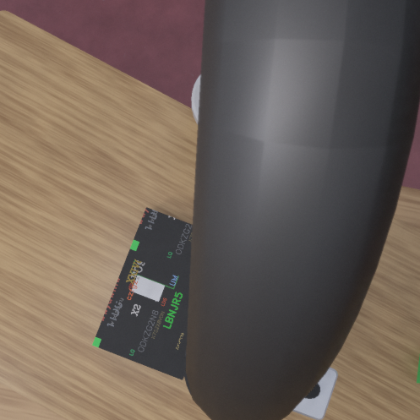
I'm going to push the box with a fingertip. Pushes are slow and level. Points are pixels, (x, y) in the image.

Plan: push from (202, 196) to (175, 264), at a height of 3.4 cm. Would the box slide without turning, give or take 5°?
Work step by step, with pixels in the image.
In the image, it goes mostly down.
The center of mass is at (165, 292).
The push's line passes through the center of mass.
Pushing down, through the center of mass, slides it with almost no turn.
Answer: Yes.
